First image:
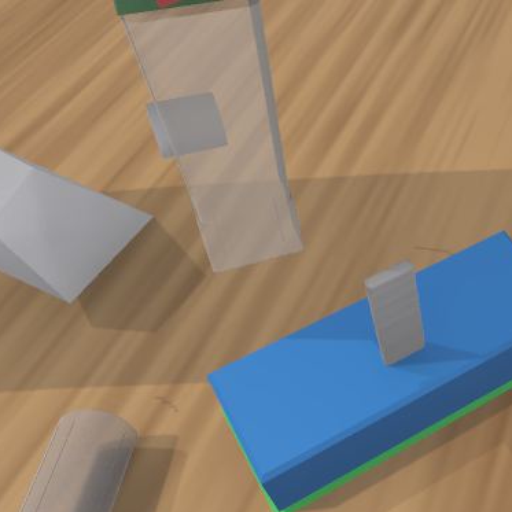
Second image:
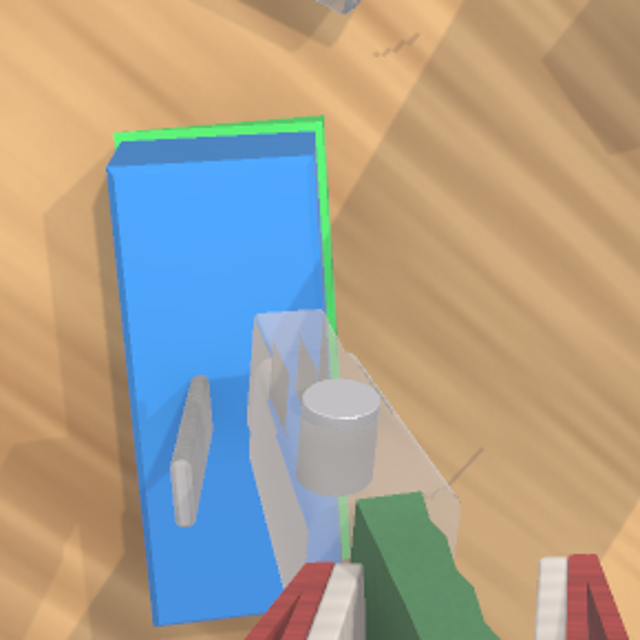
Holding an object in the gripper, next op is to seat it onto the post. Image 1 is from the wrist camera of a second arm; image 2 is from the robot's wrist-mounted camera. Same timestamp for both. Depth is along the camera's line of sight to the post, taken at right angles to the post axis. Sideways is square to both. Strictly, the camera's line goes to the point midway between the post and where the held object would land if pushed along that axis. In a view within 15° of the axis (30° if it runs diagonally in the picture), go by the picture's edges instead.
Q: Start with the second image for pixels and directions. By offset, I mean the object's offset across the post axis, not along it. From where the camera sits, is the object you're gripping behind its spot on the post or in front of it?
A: In front

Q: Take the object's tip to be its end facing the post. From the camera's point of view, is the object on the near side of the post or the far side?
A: The near side.

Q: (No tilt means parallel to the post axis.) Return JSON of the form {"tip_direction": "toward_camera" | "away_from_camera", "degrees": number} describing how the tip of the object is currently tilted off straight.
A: {"tip_direction": "toward_camera", "degrees": 5}

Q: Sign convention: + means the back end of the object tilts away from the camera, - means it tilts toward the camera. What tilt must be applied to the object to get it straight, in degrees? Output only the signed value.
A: -5

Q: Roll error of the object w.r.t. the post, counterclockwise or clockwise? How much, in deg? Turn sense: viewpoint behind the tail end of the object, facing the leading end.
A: 7° clockwise

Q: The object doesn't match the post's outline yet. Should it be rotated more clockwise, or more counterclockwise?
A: It should be rotated more counterclockwise.

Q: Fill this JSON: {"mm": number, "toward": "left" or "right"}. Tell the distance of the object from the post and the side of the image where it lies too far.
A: {"mm": 9, "toward": "right"}

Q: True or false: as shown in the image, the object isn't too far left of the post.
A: True

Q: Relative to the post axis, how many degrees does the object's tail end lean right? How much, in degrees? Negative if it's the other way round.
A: +15

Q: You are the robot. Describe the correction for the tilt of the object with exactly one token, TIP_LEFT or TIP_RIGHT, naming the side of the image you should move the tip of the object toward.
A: TIP_RIGHT
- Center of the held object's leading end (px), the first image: [255, 250]
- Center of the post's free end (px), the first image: [388, 271]
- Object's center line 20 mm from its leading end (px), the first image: [223, 132]
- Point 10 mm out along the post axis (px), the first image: [380, 230]
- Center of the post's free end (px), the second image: [182, 496]
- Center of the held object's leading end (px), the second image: [284, 366]
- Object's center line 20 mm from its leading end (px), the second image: [329, 463]
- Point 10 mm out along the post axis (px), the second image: [172, 541]
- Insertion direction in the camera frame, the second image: [-0.19, -0.24, 0.95]
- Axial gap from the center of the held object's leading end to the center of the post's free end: 3 mm
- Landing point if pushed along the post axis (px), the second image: [285, 354]
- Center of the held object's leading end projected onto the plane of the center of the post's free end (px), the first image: [260, 263]

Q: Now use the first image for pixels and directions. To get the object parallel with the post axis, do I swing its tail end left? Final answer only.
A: Yes

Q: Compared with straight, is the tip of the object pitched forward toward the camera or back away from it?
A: The tip is pitched forward toward the camera.

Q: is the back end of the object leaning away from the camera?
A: yes
